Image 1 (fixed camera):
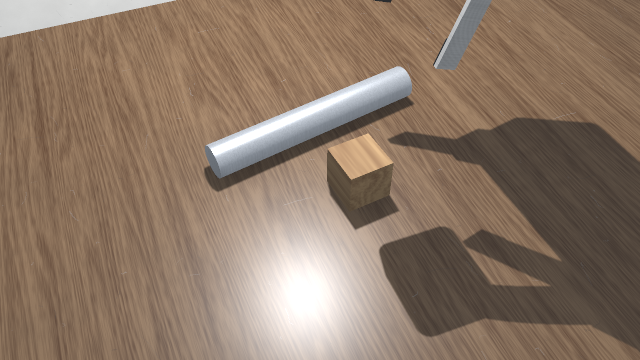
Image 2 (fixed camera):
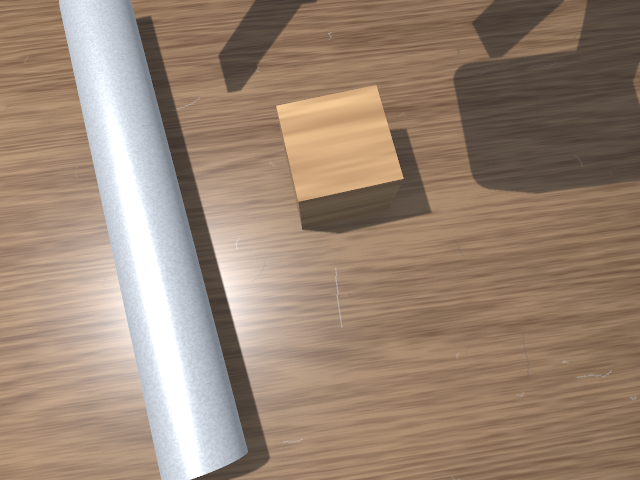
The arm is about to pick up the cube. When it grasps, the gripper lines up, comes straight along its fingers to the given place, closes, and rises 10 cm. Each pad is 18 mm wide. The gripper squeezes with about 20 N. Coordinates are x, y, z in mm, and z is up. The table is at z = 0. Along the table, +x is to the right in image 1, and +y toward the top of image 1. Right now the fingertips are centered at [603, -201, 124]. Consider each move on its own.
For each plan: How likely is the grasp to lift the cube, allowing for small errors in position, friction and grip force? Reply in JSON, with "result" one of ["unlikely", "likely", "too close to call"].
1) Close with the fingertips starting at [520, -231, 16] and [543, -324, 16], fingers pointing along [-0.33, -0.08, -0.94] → {"result": "unlikely"}
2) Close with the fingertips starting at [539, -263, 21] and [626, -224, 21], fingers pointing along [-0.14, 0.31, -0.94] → {"result": "likely"}
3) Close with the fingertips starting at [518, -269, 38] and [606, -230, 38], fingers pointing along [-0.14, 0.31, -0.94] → {"result": "likely"}
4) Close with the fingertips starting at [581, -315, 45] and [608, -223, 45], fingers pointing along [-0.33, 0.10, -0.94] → {"result": "unlikely"}
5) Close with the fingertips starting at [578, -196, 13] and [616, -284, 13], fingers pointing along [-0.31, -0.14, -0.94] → {"result": "unlikely"}
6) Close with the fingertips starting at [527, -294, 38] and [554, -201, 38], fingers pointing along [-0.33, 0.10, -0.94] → {"result": "unlikely"}
